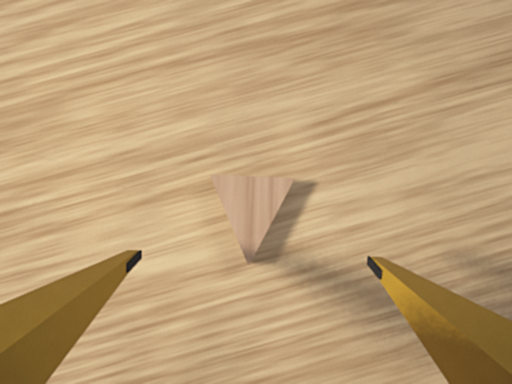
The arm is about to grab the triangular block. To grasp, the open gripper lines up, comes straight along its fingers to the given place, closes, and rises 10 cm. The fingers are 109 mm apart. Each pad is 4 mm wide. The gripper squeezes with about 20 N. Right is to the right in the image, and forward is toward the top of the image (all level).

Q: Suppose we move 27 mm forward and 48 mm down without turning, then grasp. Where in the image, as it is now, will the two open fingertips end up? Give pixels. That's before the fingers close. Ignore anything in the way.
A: [169, 203] and [341, 208]

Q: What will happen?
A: It's held firmly, and lifts cleanly.

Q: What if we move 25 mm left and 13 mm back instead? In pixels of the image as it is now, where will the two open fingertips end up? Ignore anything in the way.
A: [89, 280] and [315, 287]

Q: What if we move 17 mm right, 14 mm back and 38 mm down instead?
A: [191, 272] and [375, 277]

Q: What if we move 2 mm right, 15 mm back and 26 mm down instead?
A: [159, 275] and [354, 281]

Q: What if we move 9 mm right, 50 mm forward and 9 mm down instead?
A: [167, 155] and [375, 161]
